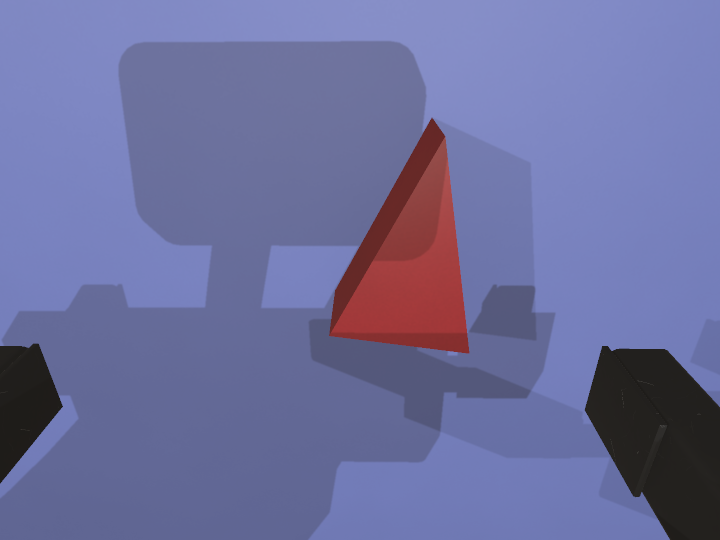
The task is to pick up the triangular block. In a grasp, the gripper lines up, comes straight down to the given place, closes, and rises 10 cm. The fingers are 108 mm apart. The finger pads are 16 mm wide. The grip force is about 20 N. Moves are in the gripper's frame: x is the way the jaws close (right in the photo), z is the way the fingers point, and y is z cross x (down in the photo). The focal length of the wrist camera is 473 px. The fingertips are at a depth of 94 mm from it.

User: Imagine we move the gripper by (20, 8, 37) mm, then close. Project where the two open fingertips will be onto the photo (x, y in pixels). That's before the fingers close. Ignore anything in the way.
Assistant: (213, 312) and (603, 313)

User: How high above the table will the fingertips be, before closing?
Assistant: 15 mm

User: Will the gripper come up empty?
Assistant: No.

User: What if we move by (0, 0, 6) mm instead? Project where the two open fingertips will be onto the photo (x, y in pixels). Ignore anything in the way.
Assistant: (68, 358) and (580, 360)

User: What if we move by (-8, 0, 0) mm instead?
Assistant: (12, 375) and (550, 378)

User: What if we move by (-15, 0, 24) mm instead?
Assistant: (50, 310) and (487, 312)

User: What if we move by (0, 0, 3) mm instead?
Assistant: (61, 365) and (585, 368)
